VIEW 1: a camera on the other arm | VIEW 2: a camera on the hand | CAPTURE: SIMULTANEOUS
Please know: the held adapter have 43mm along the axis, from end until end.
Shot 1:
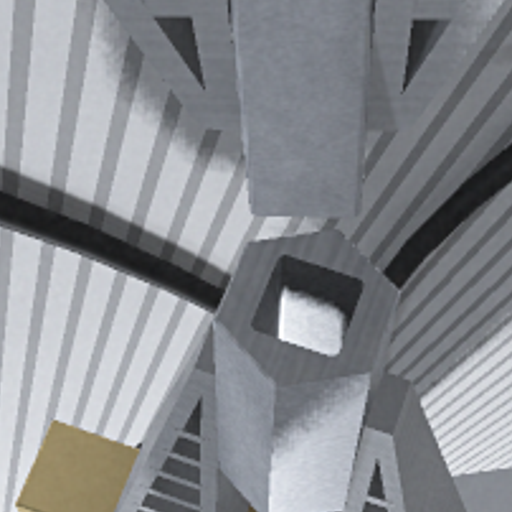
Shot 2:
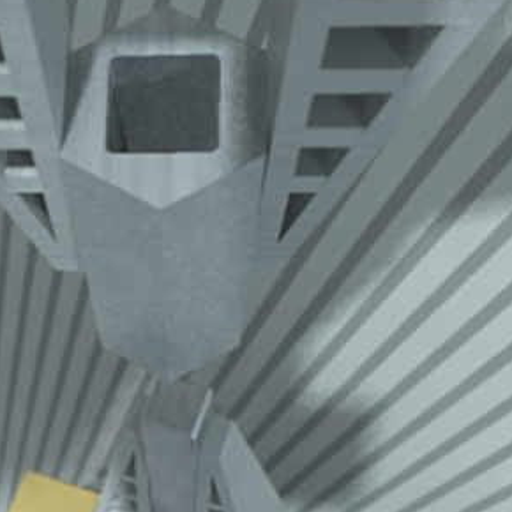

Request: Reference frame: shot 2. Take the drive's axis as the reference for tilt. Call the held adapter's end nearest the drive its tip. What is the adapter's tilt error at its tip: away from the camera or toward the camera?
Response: The tip is off by 6° away from the camera.
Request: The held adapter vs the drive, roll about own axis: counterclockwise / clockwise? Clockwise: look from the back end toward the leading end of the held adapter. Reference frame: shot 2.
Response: counterclockwise
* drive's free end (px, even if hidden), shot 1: x=306, y=171
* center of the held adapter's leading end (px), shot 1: x=307, y=304
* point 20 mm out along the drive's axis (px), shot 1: x=307, y=268
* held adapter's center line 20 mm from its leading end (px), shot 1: x=300, y=384
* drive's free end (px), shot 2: x=176, y=404
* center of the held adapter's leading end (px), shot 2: x=171, y=309
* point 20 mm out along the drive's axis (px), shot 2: x=172, y=343
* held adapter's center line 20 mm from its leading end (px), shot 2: x=168, y=233
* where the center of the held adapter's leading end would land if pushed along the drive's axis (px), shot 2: x=176, y=404
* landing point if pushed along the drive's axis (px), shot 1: x=306, y=171
